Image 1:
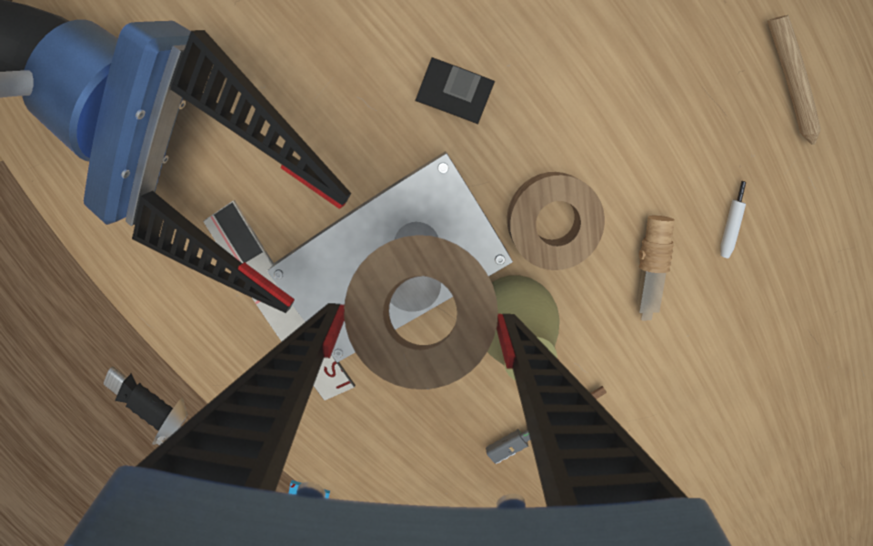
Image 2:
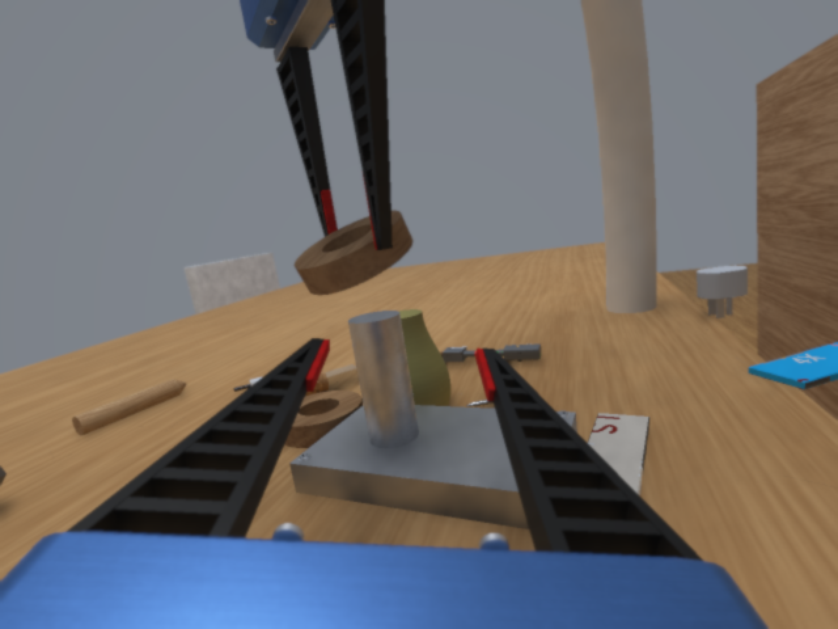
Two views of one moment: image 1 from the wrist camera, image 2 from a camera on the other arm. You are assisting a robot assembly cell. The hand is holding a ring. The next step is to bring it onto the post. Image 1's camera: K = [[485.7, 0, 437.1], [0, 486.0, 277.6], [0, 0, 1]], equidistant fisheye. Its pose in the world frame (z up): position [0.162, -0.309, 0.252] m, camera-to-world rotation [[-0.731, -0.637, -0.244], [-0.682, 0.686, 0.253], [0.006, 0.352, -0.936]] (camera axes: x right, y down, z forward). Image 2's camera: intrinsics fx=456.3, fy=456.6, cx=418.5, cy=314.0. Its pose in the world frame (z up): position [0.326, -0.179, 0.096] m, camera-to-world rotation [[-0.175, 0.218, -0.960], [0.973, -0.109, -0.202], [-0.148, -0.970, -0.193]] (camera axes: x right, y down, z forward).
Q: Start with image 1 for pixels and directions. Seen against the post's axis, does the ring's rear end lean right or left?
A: Left
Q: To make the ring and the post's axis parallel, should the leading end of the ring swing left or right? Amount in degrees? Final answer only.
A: 6° left
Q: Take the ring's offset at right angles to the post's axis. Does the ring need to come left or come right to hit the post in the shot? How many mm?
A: Left, 5.6 mm
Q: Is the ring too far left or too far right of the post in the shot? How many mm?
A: Right, 5.6 mm
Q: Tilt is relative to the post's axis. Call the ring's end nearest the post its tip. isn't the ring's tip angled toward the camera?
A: no
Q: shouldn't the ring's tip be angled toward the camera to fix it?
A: yes
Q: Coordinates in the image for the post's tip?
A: [411, 285]
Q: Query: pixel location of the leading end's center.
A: [423, 310]
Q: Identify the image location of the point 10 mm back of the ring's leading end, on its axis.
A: [420, 312]
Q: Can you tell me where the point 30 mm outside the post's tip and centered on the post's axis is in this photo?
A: [408, 314]
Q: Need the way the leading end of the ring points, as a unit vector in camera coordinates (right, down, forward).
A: [0.07, 0.01, 1.00]
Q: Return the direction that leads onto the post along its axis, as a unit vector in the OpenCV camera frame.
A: [-0.01, -0.35, 0.94]
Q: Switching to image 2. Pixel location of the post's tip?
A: [373, 316]
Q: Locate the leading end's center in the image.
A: [360, 263]
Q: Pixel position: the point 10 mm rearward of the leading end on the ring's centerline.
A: [351, 245]
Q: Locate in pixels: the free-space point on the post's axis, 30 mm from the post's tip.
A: [363, 255]
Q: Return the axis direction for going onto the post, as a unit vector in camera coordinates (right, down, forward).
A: [0.15, 0.97, 0.19]
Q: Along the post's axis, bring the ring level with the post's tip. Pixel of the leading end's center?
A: [369, 315]
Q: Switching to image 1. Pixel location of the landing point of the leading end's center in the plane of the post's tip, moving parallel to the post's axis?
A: [424, 286]
